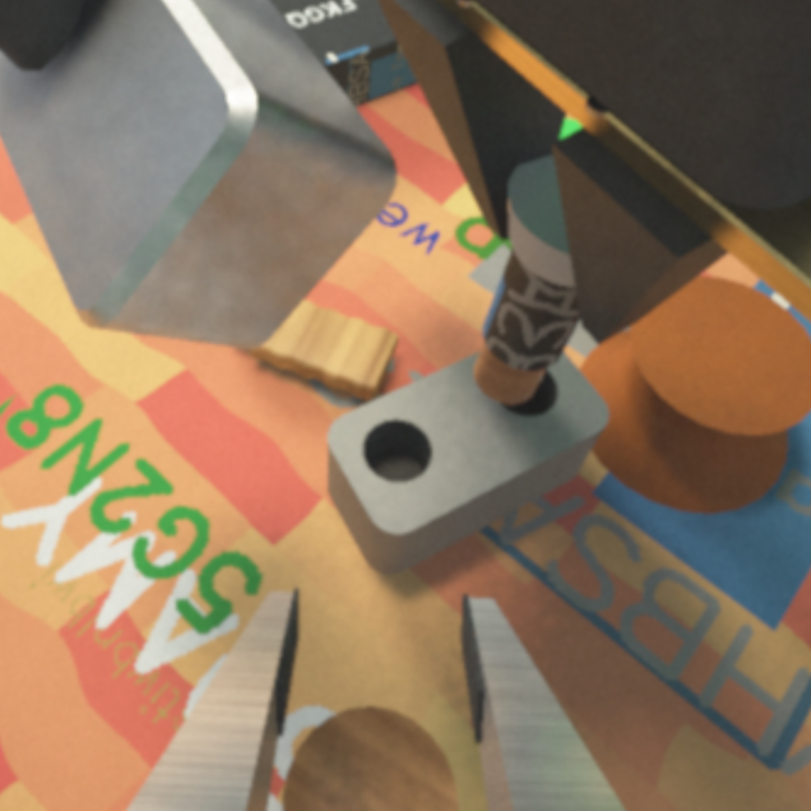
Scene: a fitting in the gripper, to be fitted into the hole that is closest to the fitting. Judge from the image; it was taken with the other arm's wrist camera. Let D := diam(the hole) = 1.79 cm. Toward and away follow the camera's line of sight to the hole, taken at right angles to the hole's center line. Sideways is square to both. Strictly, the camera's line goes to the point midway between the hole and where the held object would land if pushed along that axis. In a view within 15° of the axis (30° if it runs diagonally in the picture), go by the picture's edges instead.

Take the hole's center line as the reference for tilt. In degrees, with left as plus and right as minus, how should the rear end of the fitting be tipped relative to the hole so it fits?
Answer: +3°

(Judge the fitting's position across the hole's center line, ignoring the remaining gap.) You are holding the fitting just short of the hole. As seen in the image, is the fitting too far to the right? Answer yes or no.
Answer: No

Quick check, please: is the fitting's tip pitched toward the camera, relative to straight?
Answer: Yes

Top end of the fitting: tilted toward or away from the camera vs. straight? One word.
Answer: away
